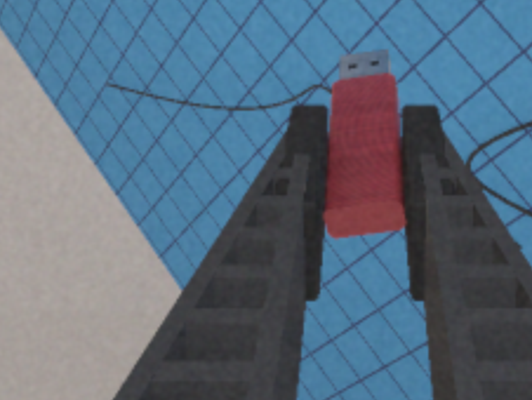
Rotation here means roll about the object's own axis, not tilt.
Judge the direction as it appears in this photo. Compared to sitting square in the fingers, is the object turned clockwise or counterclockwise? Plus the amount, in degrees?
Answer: Counterclockwise, 9.8 degrees
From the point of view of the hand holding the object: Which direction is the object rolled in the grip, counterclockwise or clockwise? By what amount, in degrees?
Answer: Counterclockwise, 9.8 degrees
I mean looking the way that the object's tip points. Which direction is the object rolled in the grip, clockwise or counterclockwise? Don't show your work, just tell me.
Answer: Counterclockwise
